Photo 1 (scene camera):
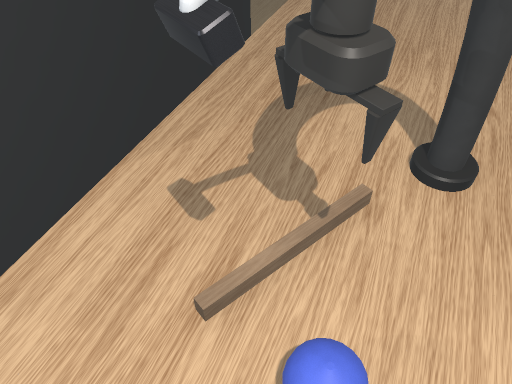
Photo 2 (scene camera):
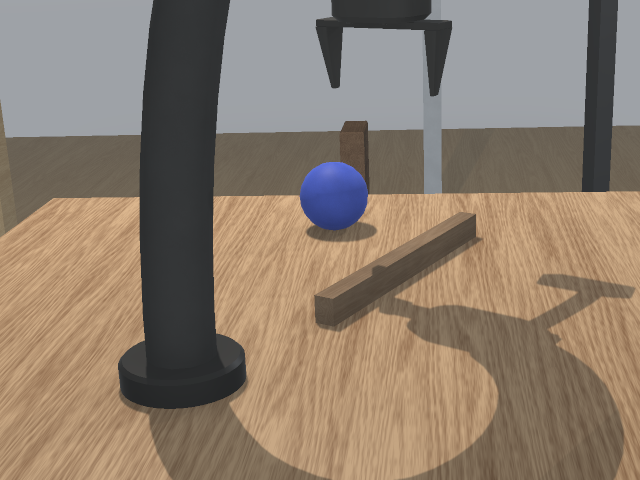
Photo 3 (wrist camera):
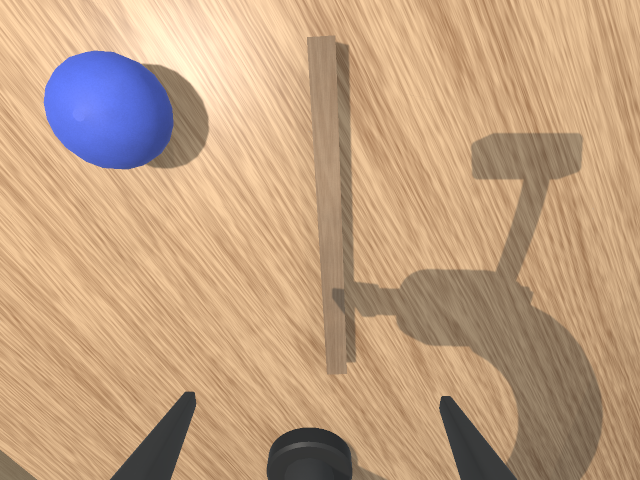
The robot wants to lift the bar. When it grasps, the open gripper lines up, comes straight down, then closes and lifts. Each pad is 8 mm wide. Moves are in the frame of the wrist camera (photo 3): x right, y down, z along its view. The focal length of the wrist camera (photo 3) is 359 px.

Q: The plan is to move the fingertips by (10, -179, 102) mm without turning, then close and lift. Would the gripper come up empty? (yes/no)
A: no

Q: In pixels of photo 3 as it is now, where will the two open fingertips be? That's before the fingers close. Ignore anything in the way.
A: (261, 69) and (404, 71)

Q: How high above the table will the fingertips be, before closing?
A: 10 mm

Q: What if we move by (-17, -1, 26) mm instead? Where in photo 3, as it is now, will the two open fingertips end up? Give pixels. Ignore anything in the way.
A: (178, 371) and (384, 374)
